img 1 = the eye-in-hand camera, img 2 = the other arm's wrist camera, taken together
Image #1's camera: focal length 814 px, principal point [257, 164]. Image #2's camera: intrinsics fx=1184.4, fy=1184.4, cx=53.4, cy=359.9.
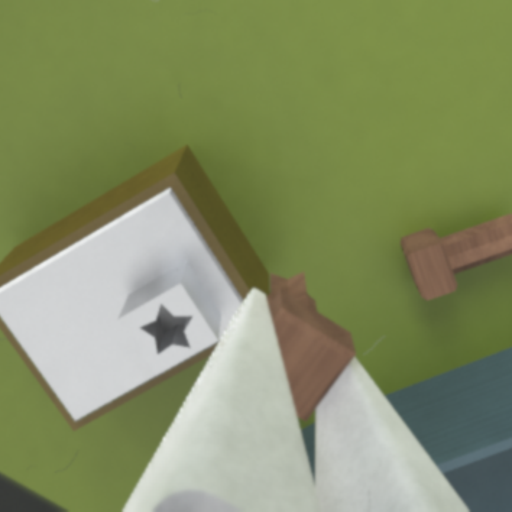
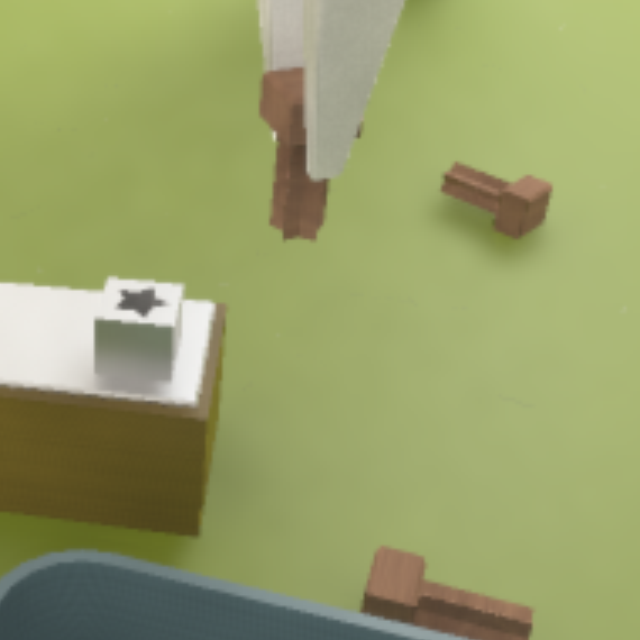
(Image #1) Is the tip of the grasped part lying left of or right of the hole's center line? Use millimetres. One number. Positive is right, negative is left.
22.9

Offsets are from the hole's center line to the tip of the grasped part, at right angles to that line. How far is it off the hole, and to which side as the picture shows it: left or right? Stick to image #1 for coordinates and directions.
22.9 mm to the right

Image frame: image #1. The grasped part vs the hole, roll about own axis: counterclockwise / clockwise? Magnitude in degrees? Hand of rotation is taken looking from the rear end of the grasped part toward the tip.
counterclockwise, 26 degrees

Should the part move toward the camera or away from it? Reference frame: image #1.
away

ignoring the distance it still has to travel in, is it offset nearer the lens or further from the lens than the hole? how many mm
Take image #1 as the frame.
nearer the lens, 18.6 mm

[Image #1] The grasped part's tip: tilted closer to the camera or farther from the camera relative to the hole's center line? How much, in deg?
0 degrees
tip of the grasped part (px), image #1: [288, 293]
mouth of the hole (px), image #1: [168, 330]
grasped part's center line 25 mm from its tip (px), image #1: [293, 353]
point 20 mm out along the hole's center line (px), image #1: [156, 374]
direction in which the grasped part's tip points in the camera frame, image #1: [0.01, -0.22, 0.98]
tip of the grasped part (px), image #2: [297, 229]
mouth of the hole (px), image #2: [140, 301]
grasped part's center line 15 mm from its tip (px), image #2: [305, 157]
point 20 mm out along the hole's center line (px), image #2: [141, 214]
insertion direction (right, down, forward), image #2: [0.02, 0.81, 0.59]
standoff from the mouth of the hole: 19.0 mm
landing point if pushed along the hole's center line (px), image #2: [287, 313]
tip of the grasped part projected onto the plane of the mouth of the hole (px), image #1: [285, 259]

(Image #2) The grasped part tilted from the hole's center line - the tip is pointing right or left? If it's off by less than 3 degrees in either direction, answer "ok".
ok

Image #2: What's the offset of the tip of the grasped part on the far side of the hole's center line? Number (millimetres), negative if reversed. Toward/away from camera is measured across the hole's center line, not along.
-1.1
